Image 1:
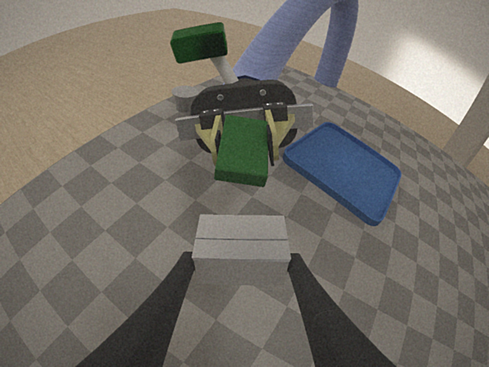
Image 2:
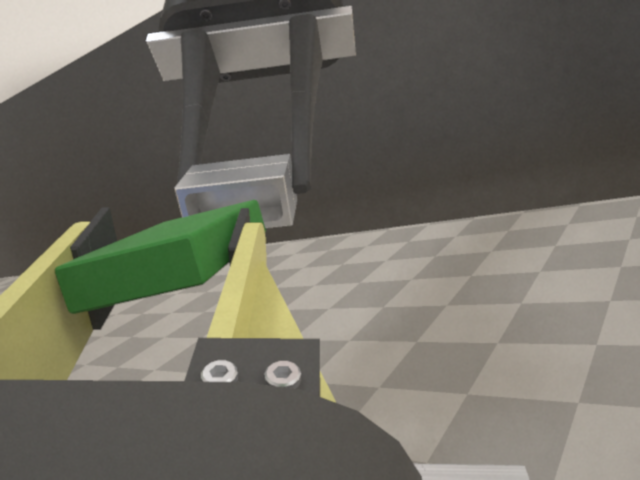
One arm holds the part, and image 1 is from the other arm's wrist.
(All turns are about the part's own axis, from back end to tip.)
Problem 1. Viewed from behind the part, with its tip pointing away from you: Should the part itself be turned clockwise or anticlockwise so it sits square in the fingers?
clockwise
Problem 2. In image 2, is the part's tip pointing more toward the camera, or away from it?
away
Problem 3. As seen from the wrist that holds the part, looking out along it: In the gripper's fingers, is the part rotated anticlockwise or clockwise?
anticlockwise
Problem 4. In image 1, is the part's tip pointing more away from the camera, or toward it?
toward
